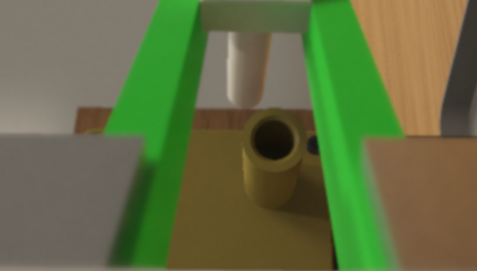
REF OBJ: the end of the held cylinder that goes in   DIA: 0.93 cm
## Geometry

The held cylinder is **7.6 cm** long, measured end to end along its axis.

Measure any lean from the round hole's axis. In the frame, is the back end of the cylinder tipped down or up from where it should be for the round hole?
up

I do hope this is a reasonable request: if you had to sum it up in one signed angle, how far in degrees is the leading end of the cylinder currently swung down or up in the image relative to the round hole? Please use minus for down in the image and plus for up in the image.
-2°

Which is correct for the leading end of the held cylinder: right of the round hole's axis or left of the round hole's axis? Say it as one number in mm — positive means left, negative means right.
7.8

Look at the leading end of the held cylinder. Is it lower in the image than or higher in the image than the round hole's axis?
higher

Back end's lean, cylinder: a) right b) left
a

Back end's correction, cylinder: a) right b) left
b

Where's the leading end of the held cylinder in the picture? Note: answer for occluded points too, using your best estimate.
(245, 93)

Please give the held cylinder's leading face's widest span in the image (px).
27

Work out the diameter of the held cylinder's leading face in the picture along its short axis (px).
25

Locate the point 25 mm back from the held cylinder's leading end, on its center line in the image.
(248, 59)

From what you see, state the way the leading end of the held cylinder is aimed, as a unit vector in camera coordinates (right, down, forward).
[-0.03, 0.41, 0.91]

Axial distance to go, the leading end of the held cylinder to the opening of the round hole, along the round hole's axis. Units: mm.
Hard to tell when looking along the axis: about 0 to 16 mm. A look from the side would settle it.

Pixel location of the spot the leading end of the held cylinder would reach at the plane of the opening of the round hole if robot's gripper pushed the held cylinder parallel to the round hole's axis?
(245, 100)
